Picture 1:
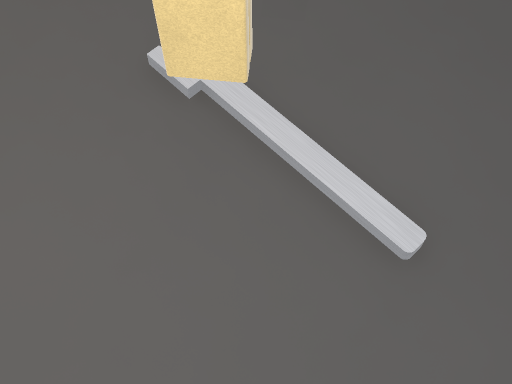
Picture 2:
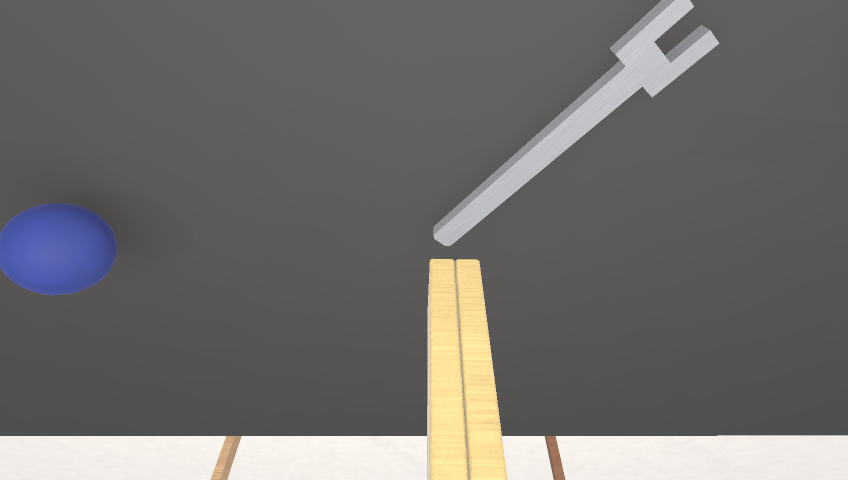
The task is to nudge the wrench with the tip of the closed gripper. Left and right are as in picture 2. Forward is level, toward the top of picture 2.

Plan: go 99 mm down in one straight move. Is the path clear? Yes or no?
Yes
